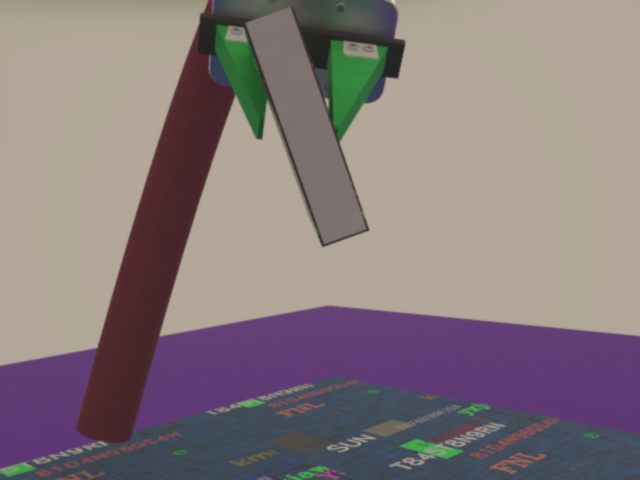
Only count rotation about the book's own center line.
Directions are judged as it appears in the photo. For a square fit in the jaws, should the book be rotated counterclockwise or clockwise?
clockwise
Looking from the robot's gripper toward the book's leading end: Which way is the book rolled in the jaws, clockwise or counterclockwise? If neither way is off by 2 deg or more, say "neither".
clockwise
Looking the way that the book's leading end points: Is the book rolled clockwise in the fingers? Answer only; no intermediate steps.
yes
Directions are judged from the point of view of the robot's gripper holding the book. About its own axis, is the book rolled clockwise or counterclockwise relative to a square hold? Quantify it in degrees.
26 deg clockwise
